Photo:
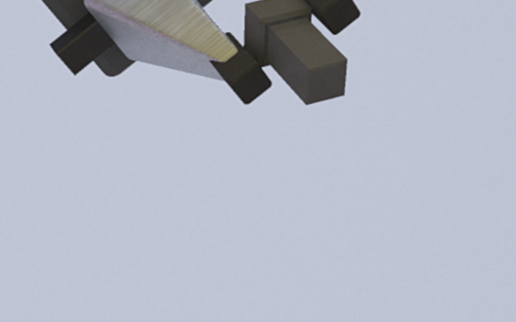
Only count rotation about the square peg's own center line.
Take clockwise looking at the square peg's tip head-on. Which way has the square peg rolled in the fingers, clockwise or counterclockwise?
clockwise
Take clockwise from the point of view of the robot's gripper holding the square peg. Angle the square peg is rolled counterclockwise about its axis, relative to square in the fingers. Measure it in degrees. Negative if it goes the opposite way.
31
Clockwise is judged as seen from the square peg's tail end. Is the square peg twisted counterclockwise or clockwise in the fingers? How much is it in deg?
31° counterclockwise
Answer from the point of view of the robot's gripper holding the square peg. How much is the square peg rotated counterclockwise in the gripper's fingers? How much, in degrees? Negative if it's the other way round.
31
